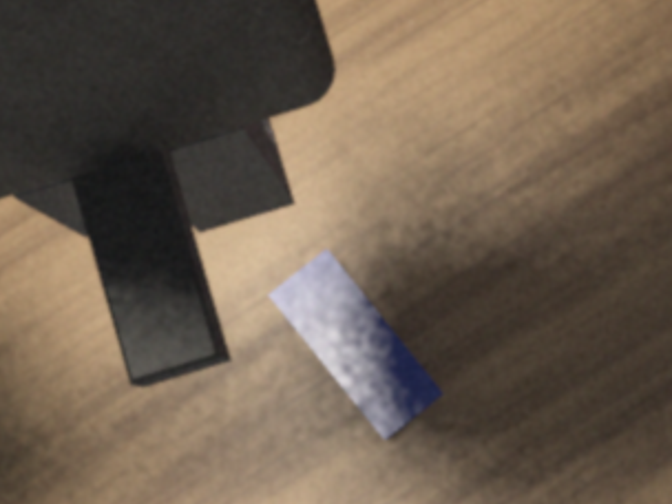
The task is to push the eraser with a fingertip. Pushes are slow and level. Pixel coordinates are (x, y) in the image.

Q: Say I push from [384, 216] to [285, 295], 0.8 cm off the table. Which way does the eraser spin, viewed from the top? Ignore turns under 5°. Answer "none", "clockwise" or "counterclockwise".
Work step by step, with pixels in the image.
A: In the image, it goes mostly left.
The center of mass is at [357, 345].
The push's line passes above the center of mass.
Pushing left, above the center of mass, turns it counterclockwise.
Answer: counterclockwise
